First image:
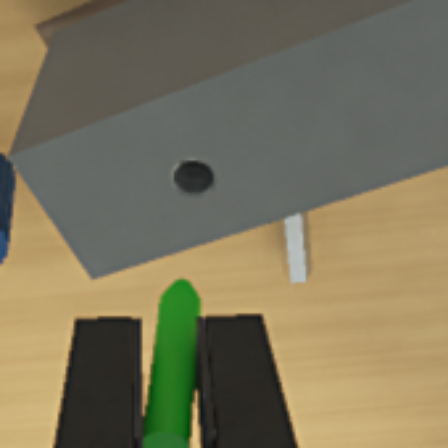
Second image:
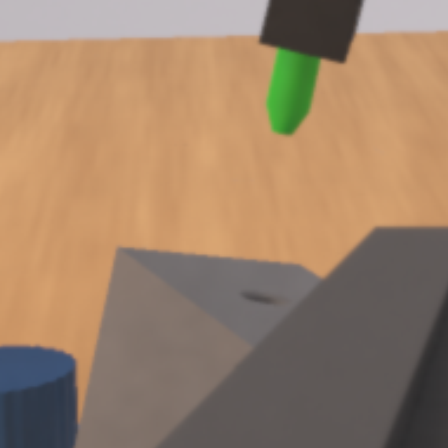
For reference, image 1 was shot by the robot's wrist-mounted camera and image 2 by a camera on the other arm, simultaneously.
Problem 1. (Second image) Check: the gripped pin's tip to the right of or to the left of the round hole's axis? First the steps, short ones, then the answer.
Tip at [282, 133], round hole at [266, 298]
Gap along the axis ≈ 21.5 mm
Pushed straight in, it lands at [248, 294]
Its miss has a component of 19.0 px to the left
Scale that way ≈ 7.87 px/mm
Offset = 19.0 / 7.87 = 2.4 mm
Final answer: Left

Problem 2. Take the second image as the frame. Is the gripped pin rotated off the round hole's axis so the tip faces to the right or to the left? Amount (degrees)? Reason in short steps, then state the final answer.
Tip at [282, 133]
10 mm back along its center line: [298, 58]
If it were straight, that would be at [298, 58]
The difference has a component of 0.2 px to the right
At about 7.89 px/mm, that's 0.2 / 7.89 = 0.0 mm
Its back end leans asin(0.0 / 10) = 0° that way
Final answer: 0°
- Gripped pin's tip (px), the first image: [182, 285]
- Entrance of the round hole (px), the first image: [193, 179]
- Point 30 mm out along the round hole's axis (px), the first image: [179, 315]
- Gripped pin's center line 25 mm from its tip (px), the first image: [167, 428]
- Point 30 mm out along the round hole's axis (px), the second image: [314, 73]
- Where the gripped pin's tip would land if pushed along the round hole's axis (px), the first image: [192, 192]
